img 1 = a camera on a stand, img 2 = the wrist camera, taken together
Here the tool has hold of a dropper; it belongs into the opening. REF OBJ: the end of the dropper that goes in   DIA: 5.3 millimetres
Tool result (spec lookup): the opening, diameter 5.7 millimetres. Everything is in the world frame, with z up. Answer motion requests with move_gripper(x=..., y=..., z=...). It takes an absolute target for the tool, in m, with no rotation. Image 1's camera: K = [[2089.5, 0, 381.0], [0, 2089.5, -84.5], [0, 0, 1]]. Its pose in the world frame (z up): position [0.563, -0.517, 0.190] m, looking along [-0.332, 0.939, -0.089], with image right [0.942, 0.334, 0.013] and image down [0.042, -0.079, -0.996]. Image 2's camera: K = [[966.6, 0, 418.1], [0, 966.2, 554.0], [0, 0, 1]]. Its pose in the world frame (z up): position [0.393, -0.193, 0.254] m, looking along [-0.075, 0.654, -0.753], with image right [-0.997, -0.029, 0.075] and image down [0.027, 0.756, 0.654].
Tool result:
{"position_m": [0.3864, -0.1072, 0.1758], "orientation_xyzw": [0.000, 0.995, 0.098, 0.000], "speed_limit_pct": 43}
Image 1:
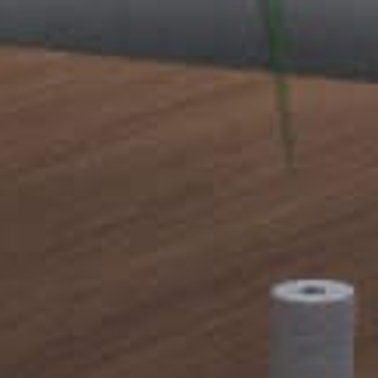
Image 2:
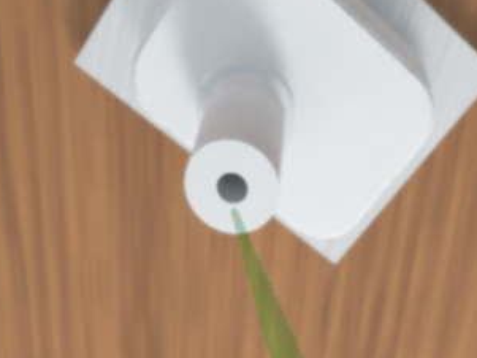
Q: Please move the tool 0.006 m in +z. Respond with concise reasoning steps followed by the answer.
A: Now at [0.3864, -0.1072, 0.1758]
Move by [0.0000, 0.0000, 0.0060]
x: 0.3864 + 0.0000 = 0.3864
y: -0.1072 + 0.0000 = -0.1072
z: 0.1758 + 0.0060 = 0.1818
Final answer: move_gripper(x=0.3864, y=-0.1072, z=0.1818)
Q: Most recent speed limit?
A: 43%
